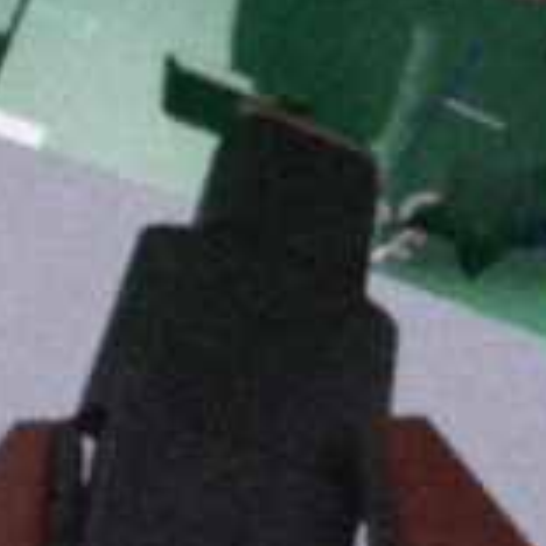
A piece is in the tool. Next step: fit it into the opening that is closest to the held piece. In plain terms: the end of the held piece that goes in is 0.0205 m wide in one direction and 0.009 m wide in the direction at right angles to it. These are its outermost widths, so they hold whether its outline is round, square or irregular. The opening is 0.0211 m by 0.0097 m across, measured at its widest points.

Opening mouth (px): (230, 107)
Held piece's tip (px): (300, 148)
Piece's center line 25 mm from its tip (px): (276, 260)
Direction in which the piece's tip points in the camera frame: [0.18, -0.65, 0.74]
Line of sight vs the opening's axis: 35°
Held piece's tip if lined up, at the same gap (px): (229, 113)
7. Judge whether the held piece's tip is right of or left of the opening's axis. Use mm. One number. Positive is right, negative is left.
9.8
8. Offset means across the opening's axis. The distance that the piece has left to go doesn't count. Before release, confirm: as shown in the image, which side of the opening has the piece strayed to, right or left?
Right
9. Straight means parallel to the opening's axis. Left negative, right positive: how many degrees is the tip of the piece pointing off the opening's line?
6°
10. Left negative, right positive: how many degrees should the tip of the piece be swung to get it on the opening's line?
-6°
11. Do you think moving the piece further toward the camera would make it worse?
No
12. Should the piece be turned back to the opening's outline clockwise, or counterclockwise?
clockwise
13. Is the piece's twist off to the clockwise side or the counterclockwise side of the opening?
counterclockwise
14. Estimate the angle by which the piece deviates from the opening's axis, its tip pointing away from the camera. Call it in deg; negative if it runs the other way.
3
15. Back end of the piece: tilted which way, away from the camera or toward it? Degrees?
Toward the camera, 3°
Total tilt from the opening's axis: 7°
